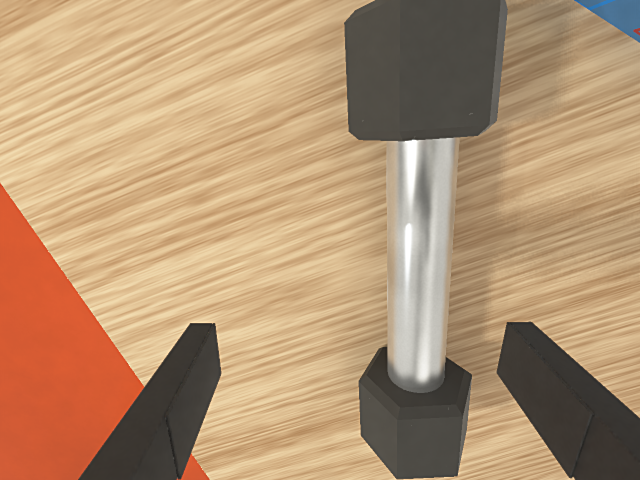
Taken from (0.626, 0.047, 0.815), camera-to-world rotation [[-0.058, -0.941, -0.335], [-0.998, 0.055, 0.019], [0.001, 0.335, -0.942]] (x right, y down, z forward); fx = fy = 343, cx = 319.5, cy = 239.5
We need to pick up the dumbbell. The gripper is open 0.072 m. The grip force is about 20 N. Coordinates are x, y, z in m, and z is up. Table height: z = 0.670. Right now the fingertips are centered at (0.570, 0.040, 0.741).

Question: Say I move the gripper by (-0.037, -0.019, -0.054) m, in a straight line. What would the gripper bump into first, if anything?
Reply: Nothing

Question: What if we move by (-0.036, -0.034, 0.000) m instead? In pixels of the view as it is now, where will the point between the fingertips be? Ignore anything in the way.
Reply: (481, 445)

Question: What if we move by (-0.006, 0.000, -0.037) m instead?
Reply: (349, 298)
